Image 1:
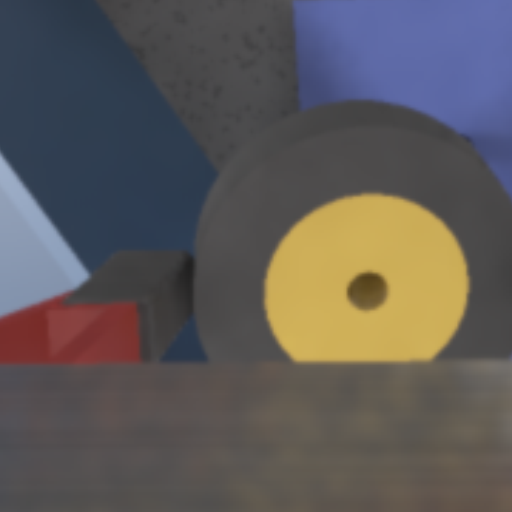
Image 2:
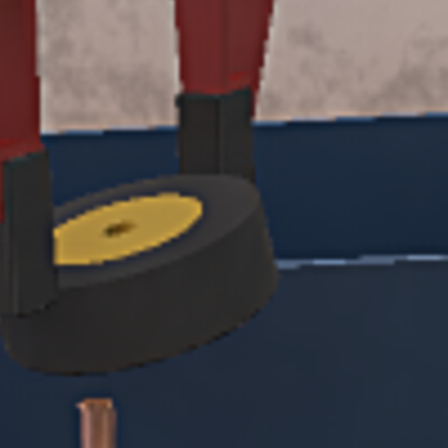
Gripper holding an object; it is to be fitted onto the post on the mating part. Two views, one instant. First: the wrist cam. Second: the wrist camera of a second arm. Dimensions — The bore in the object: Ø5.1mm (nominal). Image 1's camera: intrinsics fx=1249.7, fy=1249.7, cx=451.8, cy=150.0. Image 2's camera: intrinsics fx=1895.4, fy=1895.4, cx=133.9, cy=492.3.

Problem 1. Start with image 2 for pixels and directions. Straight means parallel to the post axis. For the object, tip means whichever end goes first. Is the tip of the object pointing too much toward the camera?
No
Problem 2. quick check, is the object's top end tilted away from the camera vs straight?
no
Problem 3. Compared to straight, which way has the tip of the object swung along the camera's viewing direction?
Away from the camera
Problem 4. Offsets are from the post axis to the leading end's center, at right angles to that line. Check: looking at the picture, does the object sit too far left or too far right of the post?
Too far right
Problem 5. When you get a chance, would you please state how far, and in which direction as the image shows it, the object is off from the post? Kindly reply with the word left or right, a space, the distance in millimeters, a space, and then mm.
right 7.5 mm
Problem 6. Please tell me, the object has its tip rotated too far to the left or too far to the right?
Too far to the right.
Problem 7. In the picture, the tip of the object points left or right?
right
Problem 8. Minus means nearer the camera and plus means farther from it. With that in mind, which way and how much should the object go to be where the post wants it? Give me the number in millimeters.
-10.0 mm
